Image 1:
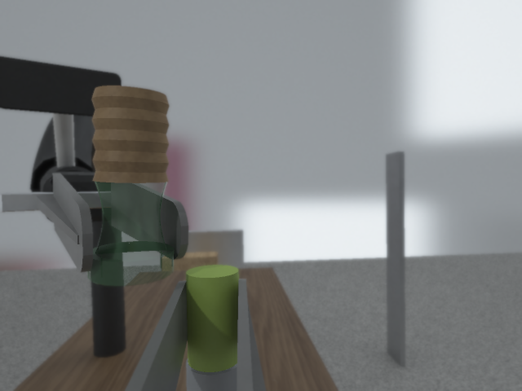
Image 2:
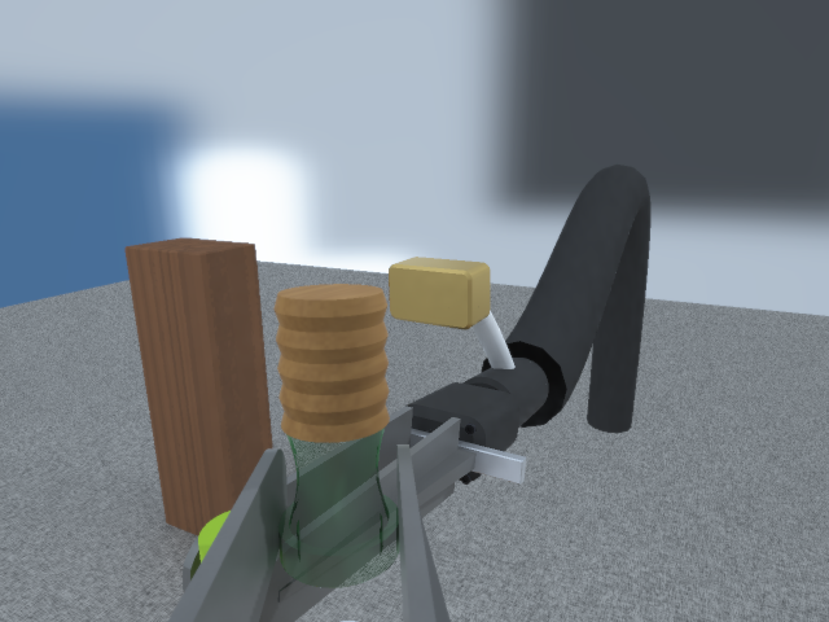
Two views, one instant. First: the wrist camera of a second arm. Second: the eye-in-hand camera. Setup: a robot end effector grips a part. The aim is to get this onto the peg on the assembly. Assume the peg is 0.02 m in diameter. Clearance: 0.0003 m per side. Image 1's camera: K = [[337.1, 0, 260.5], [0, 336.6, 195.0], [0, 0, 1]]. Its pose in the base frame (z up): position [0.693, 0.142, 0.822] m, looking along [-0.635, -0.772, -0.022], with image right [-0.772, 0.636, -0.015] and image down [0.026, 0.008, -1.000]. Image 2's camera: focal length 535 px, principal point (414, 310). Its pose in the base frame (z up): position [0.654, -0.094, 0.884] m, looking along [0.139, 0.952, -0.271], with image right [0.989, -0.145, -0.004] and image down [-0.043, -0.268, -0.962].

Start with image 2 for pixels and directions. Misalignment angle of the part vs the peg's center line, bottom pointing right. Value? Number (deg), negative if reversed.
-1
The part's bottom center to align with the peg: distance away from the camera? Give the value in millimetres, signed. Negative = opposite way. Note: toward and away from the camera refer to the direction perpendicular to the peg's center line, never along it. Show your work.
Image 2: bottom at (340, 547), peg at (239, 531)
Image 1: bottom at (132, 272), peg at (212, 270)
Let g be the gap along the axis, d the offset away from image 2's camera, and s the offset to the right in image 2
s ≈ 24.6 mm
In image 2 it looks -9.1 mm out along the axis: 0.81 g + 0.58 d - 0.06 s = -9.1
In image 1 it looks 0.9 mm out along the axis: 0.97 g - 0.19 d - 0.15 s = 0.9
Solving: g = 1.7 mm, d = -15.5 mm
Answer: 15.5
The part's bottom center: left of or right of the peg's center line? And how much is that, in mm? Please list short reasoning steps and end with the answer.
Bottom at (340, 547), peg at (239, 531)
Gap along the axis ≈ 1.7 mm
Pushed straight on, it lands at (341, 553)
Its miss has a component of 100.6 px right
Scale that way ≈ 4.09 px/mm
Offset = 100.6 / 4.09 = 24.6 mm
Answer: 24.6 mm right
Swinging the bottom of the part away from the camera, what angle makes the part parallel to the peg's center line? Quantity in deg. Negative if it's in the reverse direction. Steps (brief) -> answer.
If it were straight, the part would be seen about 51° from end-on
It's seen about 56° from end-on
Its top leans 56 - 51 = 5° away from the camera, so its bottom points towards the camera
Answer: 5
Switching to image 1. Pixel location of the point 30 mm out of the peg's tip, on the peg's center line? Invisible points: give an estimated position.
(211, 193)
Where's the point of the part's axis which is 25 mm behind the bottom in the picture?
(132, 204)
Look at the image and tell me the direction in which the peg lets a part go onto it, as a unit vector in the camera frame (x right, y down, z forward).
[0.01, 1.00, 0.03]
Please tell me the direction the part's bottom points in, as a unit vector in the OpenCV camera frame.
[-0.03, 1.00, 0.09]
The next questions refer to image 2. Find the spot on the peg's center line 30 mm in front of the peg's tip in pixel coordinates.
(228, 427)
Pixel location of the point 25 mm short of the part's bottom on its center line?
(337, 452)
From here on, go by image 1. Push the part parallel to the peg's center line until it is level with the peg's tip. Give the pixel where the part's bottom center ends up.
(132, 276)
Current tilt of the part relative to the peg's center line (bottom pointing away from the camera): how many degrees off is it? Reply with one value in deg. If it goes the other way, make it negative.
4
